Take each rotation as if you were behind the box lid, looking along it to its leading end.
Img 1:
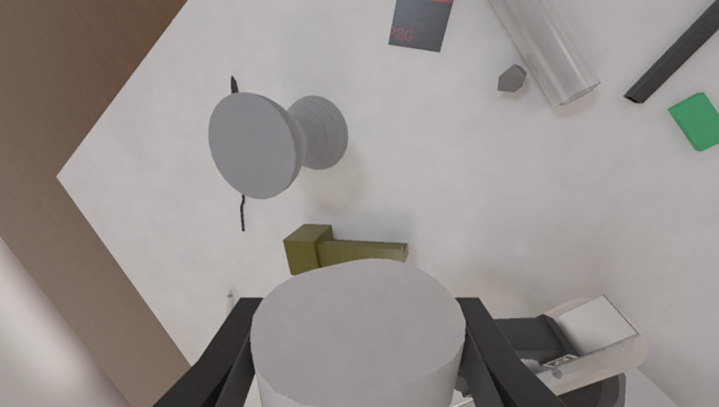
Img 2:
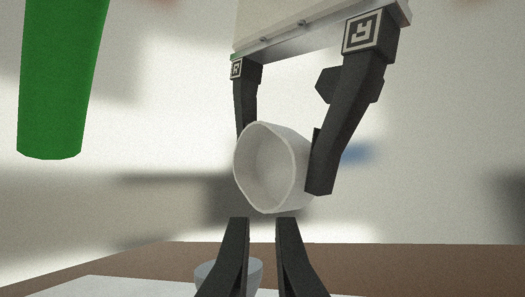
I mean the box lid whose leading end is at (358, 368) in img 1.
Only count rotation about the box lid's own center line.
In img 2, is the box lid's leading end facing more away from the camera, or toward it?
toward
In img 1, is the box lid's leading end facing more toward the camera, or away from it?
away
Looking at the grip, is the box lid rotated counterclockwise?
yes
